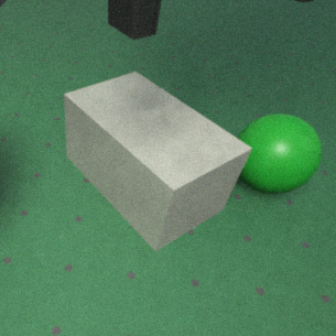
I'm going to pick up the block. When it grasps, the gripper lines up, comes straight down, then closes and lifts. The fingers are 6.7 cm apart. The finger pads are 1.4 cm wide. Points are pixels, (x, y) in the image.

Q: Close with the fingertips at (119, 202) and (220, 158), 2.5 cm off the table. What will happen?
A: It's held firmly, and lifts cleanly.
